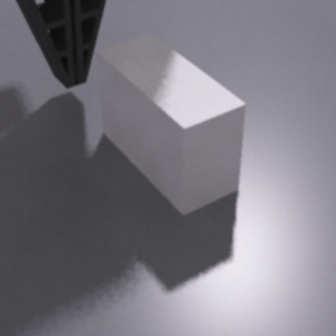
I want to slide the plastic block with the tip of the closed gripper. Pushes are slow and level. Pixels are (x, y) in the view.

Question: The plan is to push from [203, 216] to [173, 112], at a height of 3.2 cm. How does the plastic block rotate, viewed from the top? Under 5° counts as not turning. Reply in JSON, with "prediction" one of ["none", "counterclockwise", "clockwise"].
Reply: {"prediction": "none"}
